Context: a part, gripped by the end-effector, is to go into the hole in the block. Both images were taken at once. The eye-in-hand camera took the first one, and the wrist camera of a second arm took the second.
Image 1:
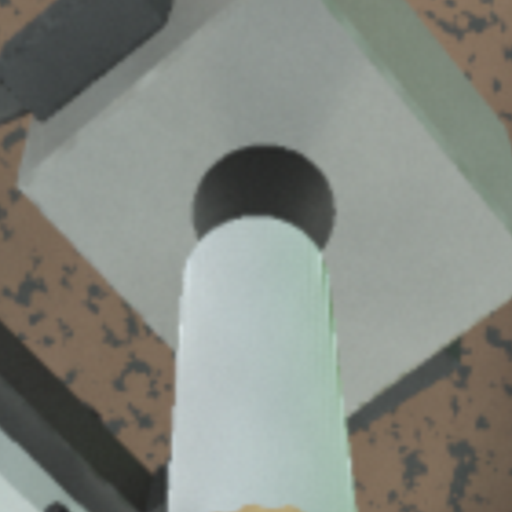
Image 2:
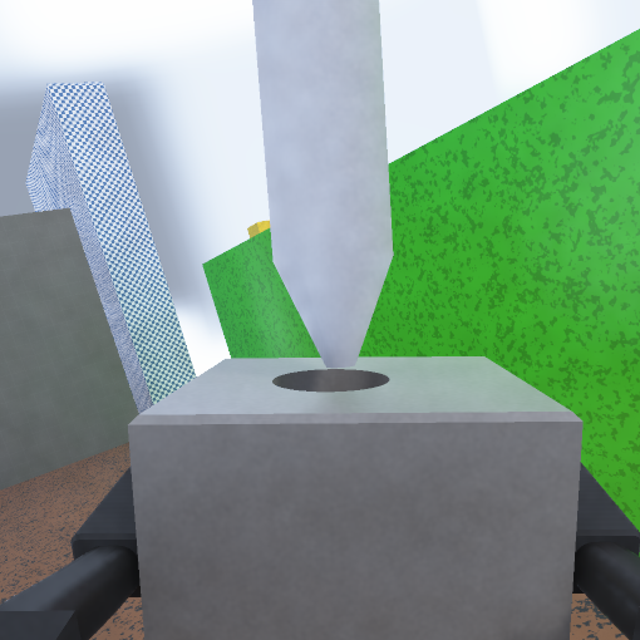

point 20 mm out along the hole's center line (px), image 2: (329,238)
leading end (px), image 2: (340,366)
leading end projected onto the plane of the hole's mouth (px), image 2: (340,382)
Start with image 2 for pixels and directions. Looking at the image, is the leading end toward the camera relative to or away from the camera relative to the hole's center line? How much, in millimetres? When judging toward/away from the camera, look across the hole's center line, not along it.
3 mm toward
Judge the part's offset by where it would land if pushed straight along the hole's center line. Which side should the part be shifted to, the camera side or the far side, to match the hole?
The far side, 3 mm.
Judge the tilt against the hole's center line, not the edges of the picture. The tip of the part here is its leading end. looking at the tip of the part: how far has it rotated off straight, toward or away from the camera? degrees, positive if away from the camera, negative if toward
-3°
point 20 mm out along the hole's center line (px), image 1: (265,284)
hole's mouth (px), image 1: (263,213)
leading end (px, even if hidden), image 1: (254,243)
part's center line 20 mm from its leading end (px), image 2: (330,219)
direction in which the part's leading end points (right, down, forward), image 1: [0.00, -0.50, 0.87]
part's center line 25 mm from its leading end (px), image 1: (256,322)
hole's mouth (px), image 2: (331,379)
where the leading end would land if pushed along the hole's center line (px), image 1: (254,235)
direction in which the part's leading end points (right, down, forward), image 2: [0.06, 0.99, 0.11]
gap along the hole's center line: 2 mm
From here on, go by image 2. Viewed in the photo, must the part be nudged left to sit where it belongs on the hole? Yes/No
Yes
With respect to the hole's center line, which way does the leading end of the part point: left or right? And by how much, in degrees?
3° right
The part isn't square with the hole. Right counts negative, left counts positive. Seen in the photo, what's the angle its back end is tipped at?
3°
